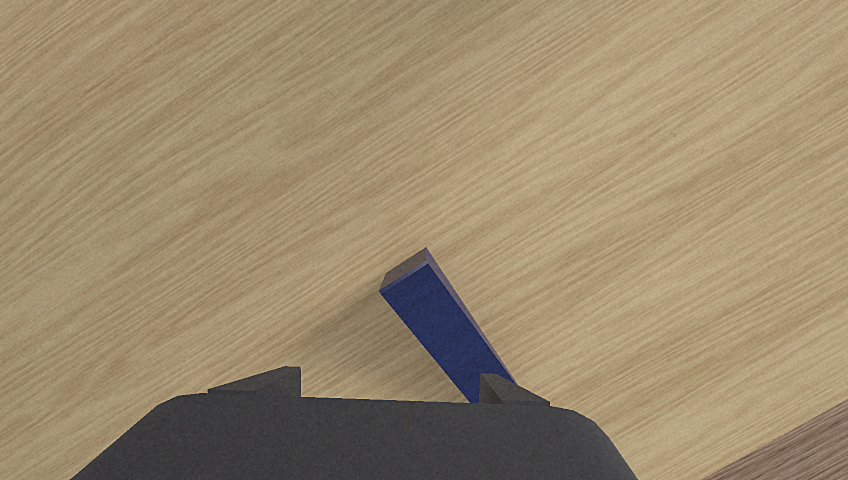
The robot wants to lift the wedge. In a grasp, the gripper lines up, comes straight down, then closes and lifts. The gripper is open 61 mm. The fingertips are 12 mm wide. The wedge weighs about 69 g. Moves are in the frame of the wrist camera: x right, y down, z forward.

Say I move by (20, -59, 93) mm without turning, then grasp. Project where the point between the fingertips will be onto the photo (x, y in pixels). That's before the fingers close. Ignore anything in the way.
(439, 223)

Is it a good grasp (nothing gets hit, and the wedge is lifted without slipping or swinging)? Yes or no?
No
